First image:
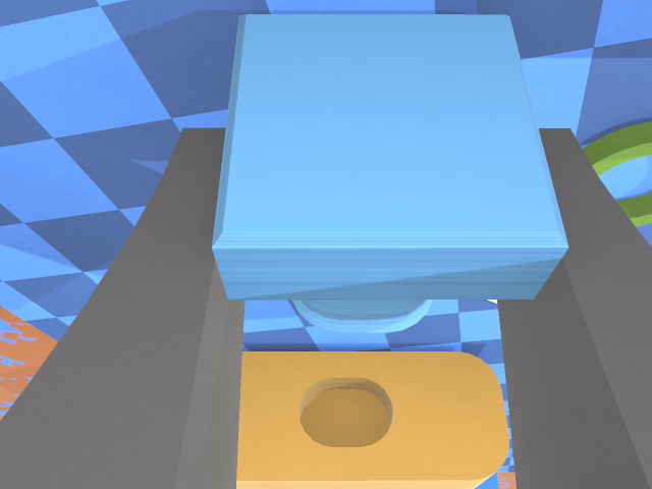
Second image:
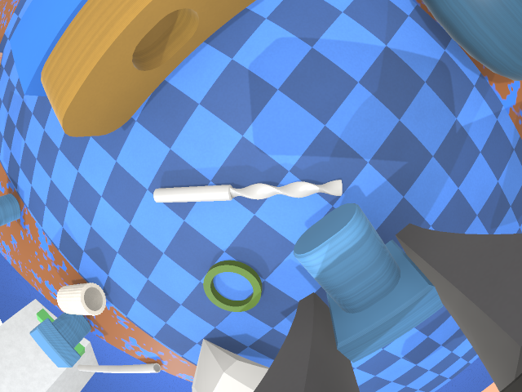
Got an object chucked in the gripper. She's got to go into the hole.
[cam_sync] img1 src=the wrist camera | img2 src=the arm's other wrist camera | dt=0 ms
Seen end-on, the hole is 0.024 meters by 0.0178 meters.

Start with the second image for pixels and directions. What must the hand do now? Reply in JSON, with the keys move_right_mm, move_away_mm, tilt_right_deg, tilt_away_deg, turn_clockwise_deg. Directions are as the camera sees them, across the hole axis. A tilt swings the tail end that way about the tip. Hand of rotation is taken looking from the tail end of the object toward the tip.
{"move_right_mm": 0.3, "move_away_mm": 0.3, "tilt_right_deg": 0, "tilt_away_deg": 0, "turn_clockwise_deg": 0}

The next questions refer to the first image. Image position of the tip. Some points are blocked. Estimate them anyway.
(361, 286)

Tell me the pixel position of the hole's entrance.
(346, 411)

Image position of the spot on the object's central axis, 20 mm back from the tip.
(370, 213)

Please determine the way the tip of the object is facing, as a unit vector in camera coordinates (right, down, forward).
[0.00, 0.53, 0.85]

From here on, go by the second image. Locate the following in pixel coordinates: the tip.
(324, 228)

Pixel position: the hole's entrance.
(166, 40)

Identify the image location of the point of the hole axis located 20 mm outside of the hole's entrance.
(205, 84)

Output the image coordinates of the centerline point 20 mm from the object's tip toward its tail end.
(360, 275)

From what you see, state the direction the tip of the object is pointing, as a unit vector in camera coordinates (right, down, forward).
[-0.64, -0.76, -0.09]

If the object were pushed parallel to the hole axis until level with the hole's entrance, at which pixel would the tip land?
(165, 40)

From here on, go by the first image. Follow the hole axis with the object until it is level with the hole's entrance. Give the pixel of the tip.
(347, 412)

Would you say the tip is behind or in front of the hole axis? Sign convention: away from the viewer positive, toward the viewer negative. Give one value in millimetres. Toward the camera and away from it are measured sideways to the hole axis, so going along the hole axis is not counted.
0

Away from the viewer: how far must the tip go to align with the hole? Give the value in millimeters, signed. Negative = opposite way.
0
